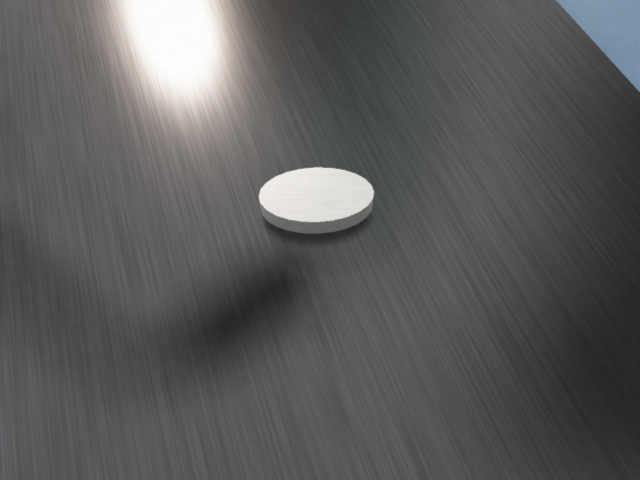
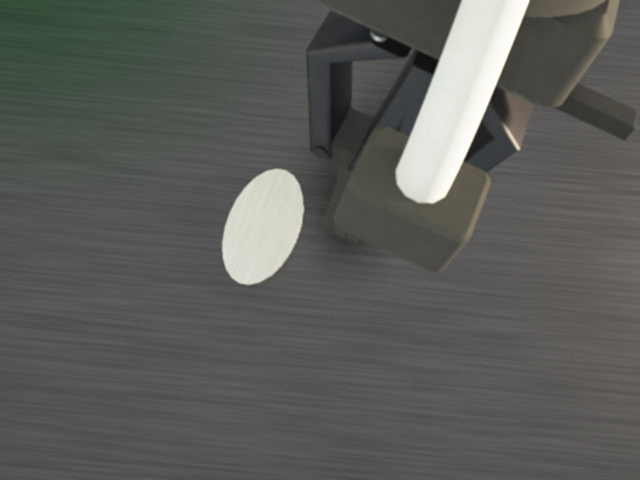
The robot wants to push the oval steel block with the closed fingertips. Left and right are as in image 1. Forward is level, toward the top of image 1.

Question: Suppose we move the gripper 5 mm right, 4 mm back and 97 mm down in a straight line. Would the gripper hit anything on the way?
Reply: No
